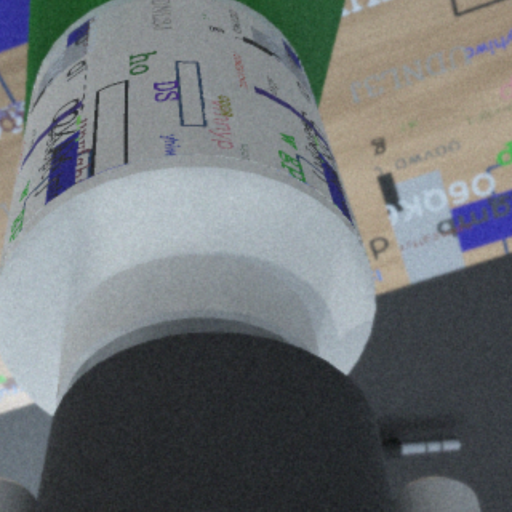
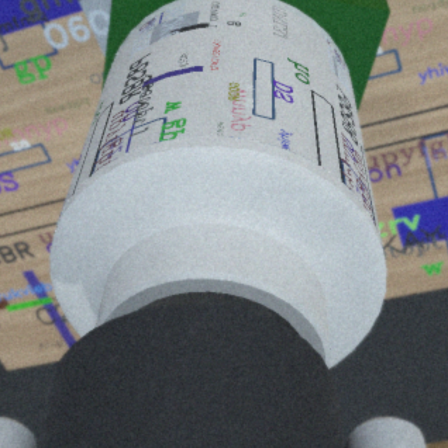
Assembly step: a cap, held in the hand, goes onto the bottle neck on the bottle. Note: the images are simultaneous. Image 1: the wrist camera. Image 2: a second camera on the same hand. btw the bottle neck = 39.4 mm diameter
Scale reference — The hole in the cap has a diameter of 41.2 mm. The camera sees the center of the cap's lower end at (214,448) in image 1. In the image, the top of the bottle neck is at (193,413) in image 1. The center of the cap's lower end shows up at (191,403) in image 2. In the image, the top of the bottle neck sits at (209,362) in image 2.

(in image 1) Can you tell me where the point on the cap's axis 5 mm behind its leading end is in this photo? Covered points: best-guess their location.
(214,480)
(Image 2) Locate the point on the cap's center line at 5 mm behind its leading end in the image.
(191,431)
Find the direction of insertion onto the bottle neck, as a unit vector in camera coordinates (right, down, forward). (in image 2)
[0.08, -0.53, 0.84]
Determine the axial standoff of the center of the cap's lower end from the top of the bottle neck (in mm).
7.2 mm
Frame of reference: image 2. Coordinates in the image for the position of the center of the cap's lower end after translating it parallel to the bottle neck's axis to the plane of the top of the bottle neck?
(195,366)
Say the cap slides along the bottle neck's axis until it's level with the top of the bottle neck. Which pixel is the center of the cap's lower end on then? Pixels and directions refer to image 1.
(210,406)
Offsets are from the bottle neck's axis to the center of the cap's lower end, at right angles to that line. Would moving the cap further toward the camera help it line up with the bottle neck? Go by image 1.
No
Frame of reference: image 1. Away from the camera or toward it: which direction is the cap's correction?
Away from the camera.
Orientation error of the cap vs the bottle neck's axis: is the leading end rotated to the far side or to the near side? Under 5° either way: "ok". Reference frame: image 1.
ok
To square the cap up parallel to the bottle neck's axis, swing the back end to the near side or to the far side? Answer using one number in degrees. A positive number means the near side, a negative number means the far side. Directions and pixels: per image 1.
0
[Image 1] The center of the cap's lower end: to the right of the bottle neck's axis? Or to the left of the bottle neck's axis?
Right
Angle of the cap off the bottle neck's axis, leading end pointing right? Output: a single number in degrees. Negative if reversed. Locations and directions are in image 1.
+4
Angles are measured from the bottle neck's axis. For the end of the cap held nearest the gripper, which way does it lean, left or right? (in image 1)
left
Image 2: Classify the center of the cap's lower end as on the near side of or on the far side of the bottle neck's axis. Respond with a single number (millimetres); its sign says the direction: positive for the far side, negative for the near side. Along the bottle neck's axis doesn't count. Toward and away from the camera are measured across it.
+1.3
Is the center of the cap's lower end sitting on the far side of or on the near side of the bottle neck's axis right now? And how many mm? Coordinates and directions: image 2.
Far side, 1.3 mm
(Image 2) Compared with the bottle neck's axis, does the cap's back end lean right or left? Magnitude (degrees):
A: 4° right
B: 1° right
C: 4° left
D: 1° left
A
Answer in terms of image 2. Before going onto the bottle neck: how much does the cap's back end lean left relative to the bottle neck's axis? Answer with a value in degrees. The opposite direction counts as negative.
-4
